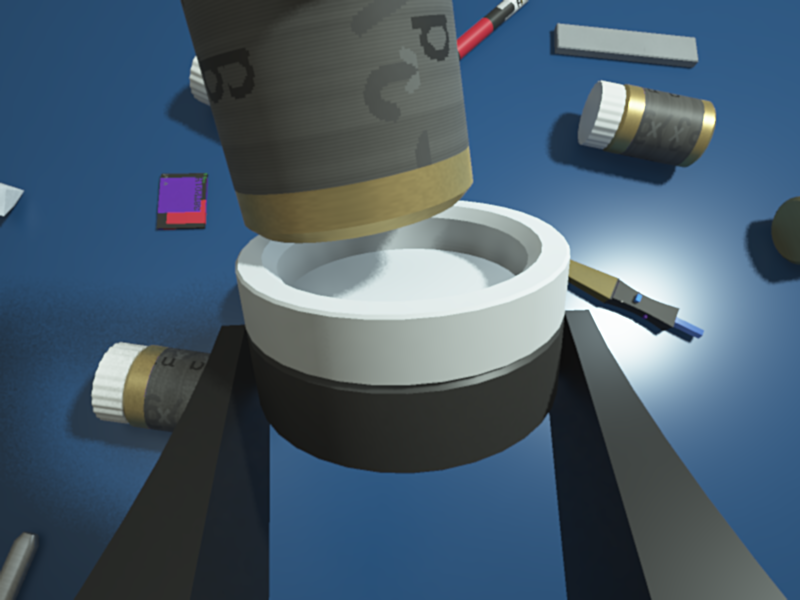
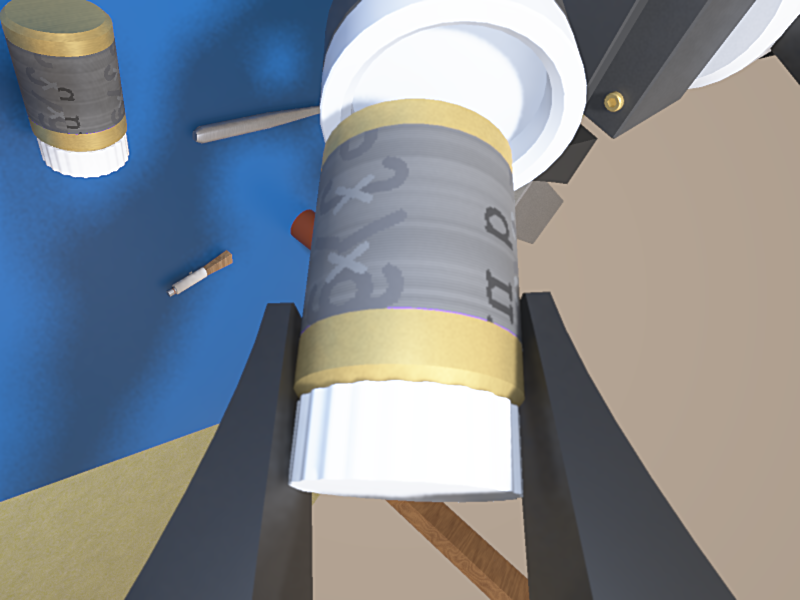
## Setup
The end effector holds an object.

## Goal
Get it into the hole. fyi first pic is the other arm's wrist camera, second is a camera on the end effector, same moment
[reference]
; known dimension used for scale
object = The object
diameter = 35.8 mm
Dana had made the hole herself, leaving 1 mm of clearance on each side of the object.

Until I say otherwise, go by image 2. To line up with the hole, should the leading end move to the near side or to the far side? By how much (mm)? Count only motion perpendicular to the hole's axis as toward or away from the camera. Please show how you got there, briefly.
Image 2: leading end at (417, 159), hole at (451, 124)
Image 1: leading end at (361, 209), hole at (400, 241)
Let g be the gap along the axis, d the offset away from image 2's camera, and s the offset to the right in image 2
s ≈ -7.0 mm
In image 2 it looks 5.3 mm out along the axis: 0.67 g + 0.74 d + 0.04 s = 5.3
In image 1 it looks 5.3 mm out along the axis: 0.94 g - 0.1 d - 0.32 s = 5.3
Solving: g = 3.7 mm, d = 4.2 mm
Final answer: near side, 4.2 mm
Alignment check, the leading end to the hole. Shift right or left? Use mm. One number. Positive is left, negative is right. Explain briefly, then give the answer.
Leading end at (417, 159), hole at (451, 124)
Gap along the axis ≈ 3.8 mm
Pushed straight in, it lands at (416, 145)
Its miss has a component of 36.5 px left
Scale that way ≈ 5.22 px/mm
Offset = 36.5 / 5.22 = 7.0 mm
Final answer: -7.0
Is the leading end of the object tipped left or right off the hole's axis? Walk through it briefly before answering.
Leading end at (417, 159)
50 mm back along its center line: (407, 419)
If it were straight, that would be at (432, 409)
The difference has a component of 28.0 px left
At about 6.64 px/mm, that's 28.0 / 6.64 = 4.2 mm
Its back end leans asin(4.2 / 50) = 5° that way, so its leading end points right
Final answer: right
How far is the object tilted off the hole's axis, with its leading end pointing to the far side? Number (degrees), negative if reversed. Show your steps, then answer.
If it were straight, the object would be seen about 45° from end-on
It's seen about 51° from end-on
Its back end leans 51 - 45 = 6° to the far side, so its leading end points to the near side
Final answer: -6
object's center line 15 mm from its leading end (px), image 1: (341, 111)
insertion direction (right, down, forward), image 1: [0.05, 0.90, 0.42]
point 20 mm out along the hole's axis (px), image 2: (460, 206)
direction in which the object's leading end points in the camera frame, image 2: [0.05, -0.91, 0.41]
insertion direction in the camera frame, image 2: [-0.02, -0.86, 0.51]
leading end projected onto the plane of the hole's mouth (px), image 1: (362, 232)
